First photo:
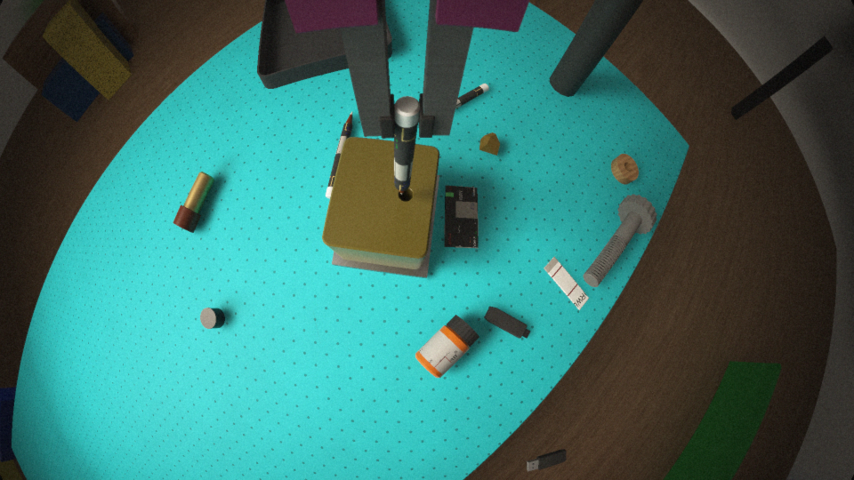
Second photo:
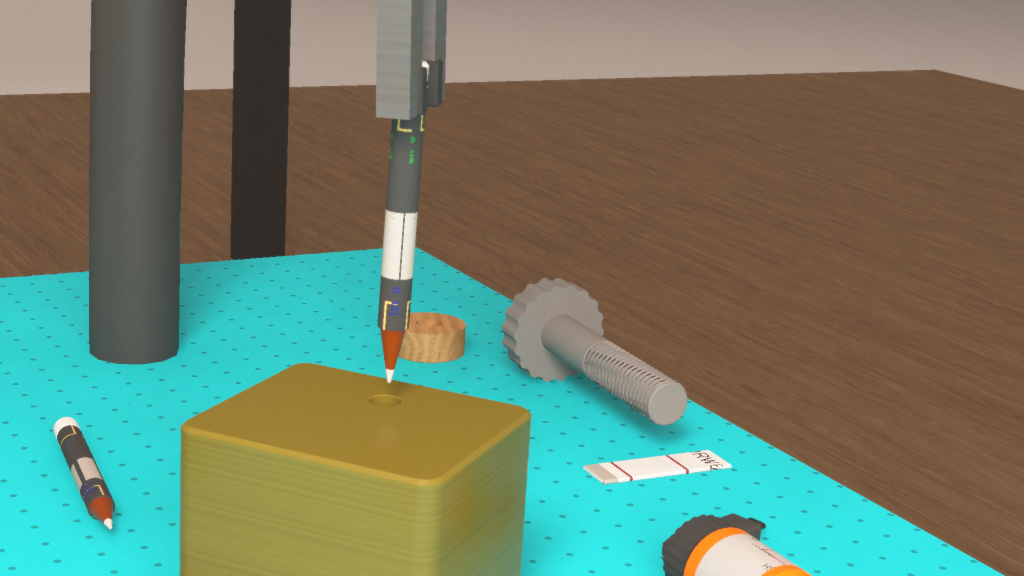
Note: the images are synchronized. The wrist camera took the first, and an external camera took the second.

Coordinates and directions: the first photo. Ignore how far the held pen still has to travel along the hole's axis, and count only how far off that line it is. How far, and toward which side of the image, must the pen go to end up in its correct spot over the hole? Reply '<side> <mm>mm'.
right 3.0mm
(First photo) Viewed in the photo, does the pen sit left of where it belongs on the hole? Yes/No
Yes
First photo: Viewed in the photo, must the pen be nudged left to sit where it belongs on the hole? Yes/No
No
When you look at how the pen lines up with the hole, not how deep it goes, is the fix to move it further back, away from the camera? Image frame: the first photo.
Yes
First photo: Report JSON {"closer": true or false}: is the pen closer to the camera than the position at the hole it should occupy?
{"closer": true}
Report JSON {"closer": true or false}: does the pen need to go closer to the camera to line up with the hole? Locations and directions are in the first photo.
{"closer": false}
